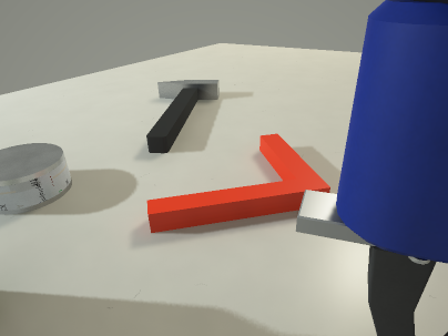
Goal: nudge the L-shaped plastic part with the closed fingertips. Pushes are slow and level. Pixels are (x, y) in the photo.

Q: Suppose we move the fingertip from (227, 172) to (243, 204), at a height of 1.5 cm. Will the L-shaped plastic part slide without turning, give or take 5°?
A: No
